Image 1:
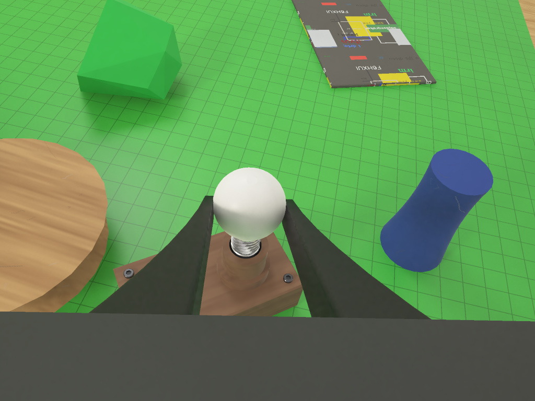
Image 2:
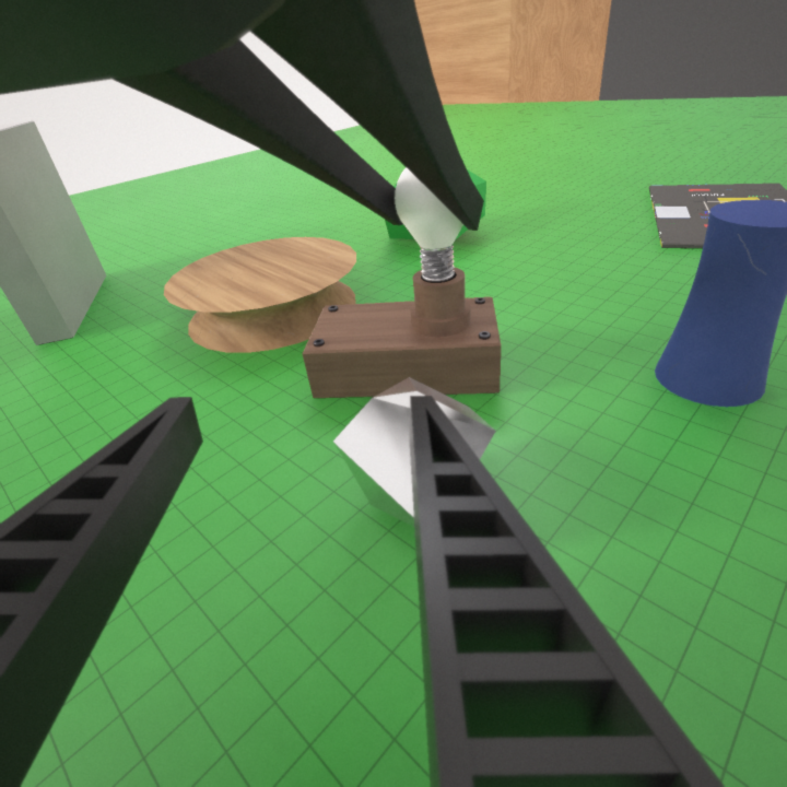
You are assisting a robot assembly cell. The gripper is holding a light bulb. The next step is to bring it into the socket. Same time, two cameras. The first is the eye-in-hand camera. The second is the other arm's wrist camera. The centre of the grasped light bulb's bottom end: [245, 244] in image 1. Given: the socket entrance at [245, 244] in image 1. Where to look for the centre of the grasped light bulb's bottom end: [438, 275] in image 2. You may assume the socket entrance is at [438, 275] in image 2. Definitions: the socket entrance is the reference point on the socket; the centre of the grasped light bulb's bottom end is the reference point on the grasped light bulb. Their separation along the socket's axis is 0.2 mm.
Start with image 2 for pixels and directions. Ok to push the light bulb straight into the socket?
Yes. It's lined up and straight, so guide it straight in.
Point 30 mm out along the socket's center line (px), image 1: [250, 199]
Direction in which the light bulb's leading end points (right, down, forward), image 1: [-0.10, 0.61, 0.79]
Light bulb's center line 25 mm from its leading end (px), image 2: [434, 204]
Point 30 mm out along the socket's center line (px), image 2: [434, 189]
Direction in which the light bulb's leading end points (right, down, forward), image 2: [0.10, 0.81, 0.58]
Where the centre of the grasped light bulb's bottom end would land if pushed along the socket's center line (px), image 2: [438, 276]
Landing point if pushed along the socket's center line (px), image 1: [245, 245]
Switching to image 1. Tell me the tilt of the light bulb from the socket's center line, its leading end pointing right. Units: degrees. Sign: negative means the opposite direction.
0
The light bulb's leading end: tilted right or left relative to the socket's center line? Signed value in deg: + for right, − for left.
0
